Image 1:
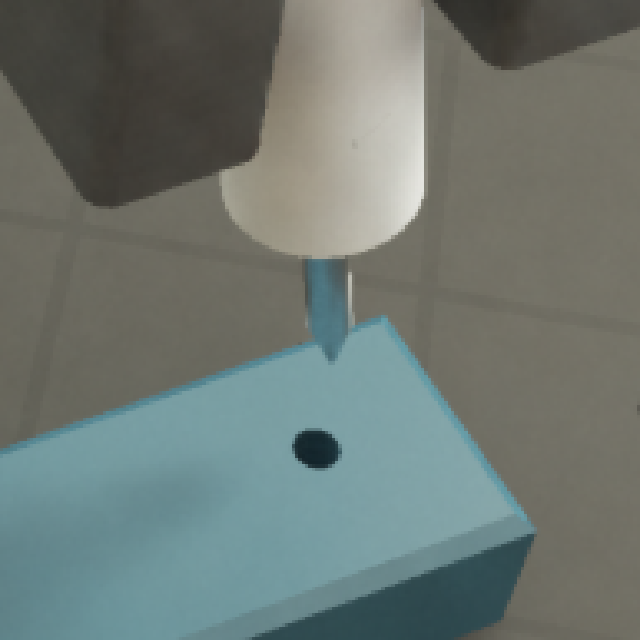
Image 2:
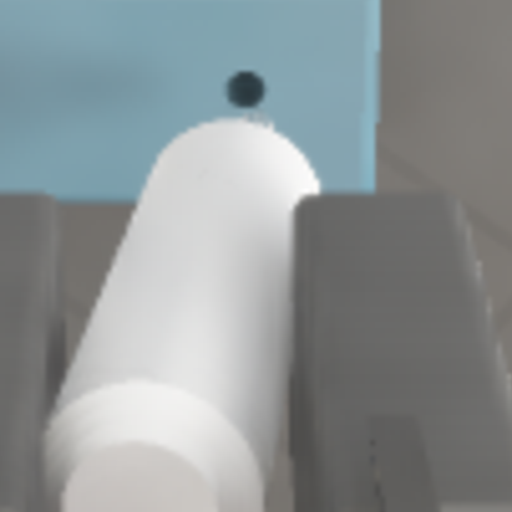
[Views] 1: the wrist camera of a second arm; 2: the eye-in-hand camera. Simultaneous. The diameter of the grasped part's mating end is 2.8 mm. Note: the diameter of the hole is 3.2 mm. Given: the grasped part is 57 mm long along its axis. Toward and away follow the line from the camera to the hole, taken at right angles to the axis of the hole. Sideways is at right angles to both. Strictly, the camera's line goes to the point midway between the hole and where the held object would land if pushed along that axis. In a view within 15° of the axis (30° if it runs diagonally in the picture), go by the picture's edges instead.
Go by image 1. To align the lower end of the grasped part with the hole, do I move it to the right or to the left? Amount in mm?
right, 0.4 mm
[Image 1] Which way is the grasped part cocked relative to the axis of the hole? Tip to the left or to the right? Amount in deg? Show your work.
Tip at [332, 361]
30 mm back along its center line: [314, 45]
If it were straight, that would be at [408, 49]
The difference has a component of 92.2 px to the left
At about 18.63 px/mm, that's 92.2 / 18.63 = 4.9 mm
Its rear end leans asin(4.9 / 30) = 9° that way, so its tip points to the right
=> right, 9 degrees
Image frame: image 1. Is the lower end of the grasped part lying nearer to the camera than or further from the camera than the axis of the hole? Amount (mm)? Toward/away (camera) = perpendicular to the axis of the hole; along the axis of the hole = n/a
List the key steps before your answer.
Image 1: tip at [332, 361], hole at [316, 448]
Image 2: tip at [261, 111], hole at [245, 89]
Let g be the gap along the axis, d the offset away from image 1's camera, and s the offset to the right in image 1
s ≈ -0.4 mm
In image 1 it looks 5.8 mm out along the axis: 0.56 g + 0.83 d = 5.8
In image 2 it looks 1.7 mm out along the axis: 0.41 g - 0.64 d + 0.65 s = 1.7
Solving: g = 7.6 mm, d = 1.8 mm
=> further, 1.8 mm
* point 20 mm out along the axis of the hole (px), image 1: [361, 268]
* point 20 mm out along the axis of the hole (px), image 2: [254, 211]
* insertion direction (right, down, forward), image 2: [0.00, -0.25, 0.97]
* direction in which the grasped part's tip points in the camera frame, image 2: [0.14, -0.16, 0.98]
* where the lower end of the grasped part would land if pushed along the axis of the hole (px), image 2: [258, 70]
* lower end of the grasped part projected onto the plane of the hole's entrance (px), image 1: [316, 425]
